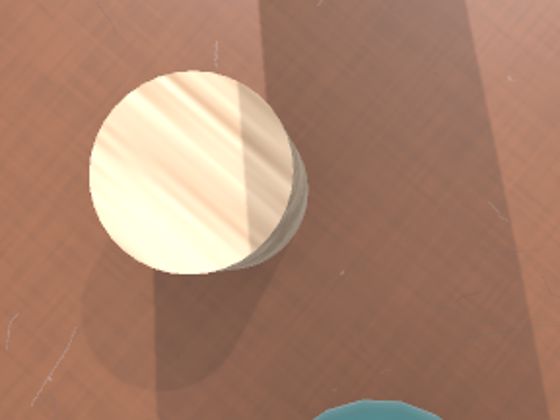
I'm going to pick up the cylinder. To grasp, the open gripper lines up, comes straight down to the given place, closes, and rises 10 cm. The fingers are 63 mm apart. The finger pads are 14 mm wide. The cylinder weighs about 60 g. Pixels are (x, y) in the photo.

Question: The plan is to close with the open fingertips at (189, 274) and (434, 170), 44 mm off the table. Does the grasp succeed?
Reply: No
